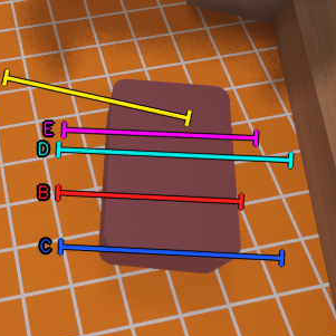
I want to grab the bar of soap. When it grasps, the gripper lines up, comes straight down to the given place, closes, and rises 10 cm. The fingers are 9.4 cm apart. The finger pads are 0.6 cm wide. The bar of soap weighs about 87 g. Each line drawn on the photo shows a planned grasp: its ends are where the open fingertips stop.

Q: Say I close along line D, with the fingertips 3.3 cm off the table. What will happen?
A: The fingers miss it, and close on air.
